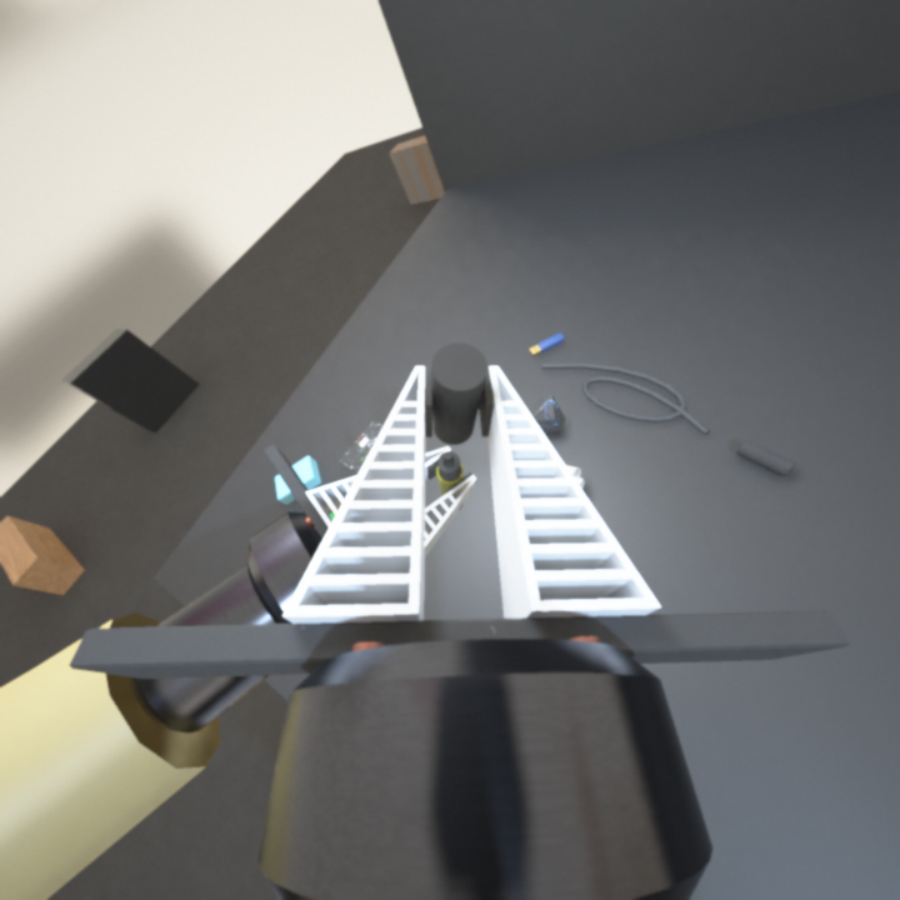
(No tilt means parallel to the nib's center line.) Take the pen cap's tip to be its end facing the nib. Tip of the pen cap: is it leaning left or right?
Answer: Left.
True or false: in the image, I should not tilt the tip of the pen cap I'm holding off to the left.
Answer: True
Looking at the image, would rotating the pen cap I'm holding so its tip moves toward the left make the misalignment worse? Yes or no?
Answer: Yes
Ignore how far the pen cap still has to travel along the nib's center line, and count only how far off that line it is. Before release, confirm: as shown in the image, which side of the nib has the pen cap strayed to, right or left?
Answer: Right
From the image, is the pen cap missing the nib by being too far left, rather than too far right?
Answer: No
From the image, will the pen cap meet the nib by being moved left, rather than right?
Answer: Yes
